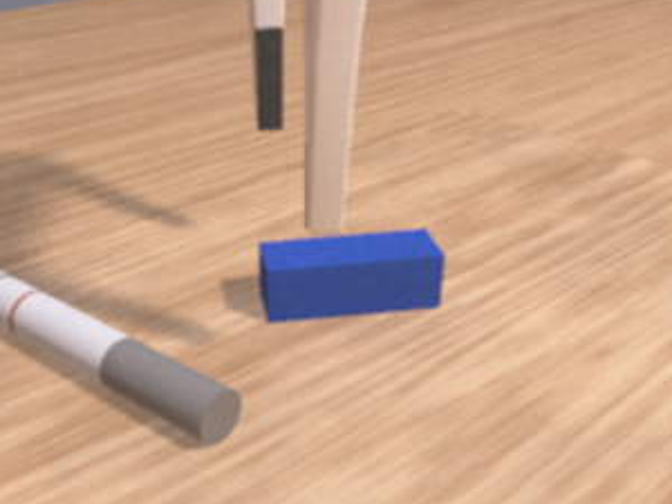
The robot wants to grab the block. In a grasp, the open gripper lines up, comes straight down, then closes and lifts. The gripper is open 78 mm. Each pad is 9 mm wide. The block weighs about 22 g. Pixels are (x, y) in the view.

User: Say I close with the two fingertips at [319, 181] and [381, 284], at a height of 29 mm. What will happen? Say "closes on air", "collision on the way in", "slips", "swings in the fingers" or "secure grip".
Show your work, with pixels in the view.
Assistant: Way in: clear.
Between the pads: nothing. They close 9 mm short of it.
Answer: closes on air
